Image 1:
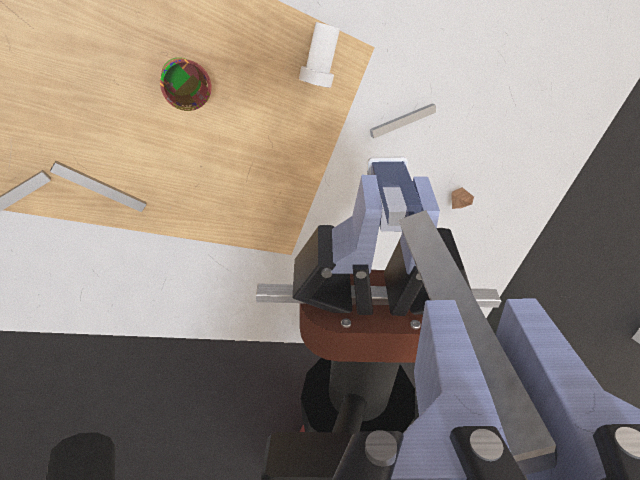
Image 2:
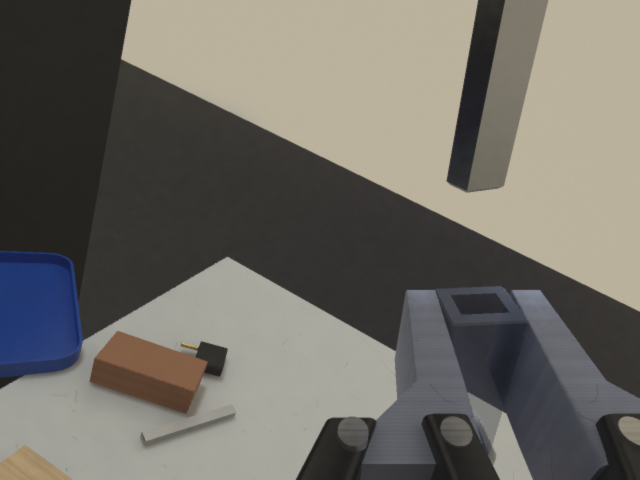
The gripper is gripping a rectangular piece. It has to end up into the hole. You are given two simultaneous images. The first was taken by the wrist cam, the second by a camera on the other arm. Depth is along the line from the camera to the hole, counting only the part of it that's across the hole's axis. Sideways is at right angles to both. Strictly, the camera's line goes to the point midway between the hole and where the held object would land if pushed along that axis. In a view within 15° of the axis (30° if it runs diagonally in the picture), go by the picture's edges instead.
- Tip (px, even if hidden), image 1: x=414, y=221
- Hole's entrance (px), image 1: x=401, y=218
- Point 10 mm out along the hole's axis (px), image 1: x=405, y=232
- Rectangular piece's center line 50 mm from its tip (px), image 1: x=463, y=325
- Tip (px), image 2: x=474, y=186
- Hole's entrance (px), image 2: x=479, y=303
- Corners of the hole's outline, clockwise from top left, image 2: x=450, y=295, x=495, y=293, x=509, y=312, x=461, y=314
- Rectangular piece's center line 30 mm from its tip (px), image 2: x=508, y=23
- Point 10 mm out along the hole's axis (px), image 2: x=488, y=262
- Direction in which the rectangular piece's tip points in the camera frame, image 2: [-0.04, 0.90, 0.44]
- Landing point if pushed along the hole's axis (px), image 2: x=458, y=272
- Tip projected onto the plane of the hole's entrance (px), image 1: x=403, y=192

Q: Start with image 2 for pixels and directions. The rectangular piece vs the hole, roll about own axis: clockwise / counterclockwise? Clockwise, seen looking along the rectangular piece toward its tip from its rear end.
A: Counterclockwise

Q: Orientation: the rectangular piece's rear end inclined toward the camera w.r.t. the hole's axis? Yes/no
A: No

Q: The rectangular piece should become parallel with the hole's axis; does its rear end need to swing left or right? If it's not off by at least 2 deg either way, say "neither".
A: neither

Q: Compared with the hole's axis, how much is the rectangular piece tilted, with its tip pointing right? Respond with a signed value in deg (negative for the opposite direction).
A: -1

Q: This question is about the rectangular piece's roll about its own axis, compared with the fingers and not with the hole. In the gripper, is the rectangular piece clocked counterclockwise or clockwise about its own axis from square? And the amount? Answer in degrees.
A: Counterclockwise, 20 deg

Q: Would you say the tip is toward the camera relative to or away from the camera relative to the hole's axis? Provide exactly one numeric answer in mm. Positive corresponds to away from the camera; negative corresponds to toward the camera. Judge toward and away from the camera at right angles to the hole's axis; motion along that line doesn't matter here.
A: 10.6

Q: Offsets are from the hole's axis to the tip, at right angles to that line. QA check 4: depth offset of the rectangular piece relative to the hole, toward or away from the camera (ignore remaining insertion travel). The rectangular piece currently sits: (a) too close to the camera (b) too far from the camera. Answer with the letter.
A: b

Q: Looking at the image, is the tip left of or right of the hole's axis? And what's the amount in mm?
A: Left, 5.3 mm

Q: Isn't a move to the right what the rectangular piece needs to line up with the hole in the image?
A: Yes

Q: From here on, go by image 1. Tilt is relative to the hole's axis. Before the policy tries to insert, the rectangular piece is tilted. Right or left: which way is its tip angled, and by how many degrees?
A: Left, 3 degrees

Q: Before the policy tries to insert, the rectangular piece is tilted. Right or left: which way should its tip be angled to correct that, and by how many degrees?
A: Right, 3 degrees
